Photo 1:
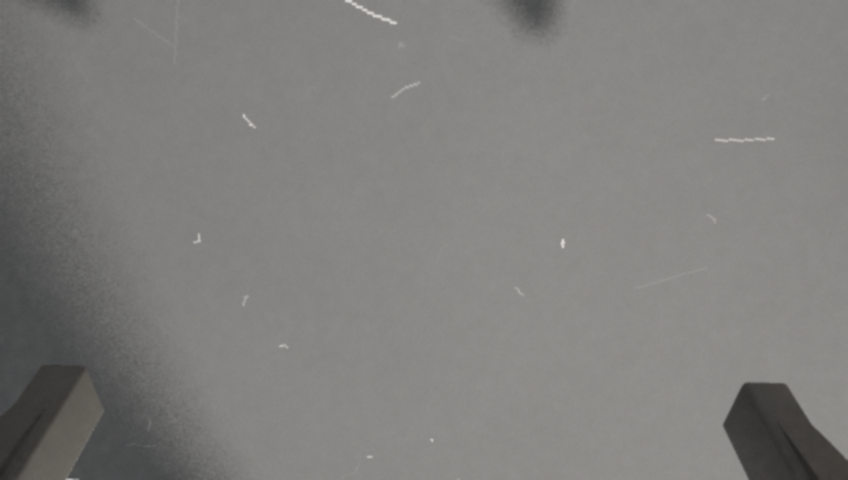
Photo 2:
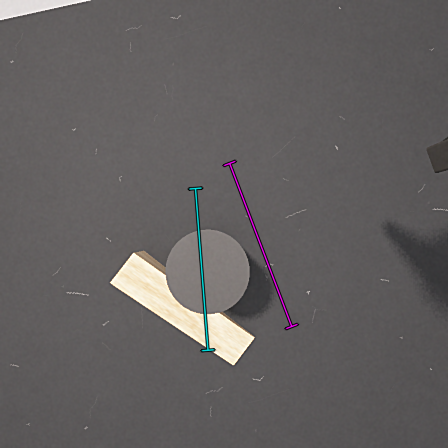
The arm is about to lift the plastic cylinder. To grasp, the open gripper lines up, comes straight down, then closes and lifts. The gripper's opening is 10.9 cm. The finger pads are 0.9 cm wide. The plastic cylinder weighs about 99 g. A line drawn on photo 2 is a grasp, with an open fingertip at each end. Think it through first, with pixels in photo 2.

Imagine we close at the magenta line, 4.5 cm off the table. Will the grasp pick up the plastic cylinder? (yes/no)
Open fingertips: (229, 163) and (291, 326)
Way in: clear.
Between the pads: nothing. They close 0.8 cm to the side of it.
Answer: no
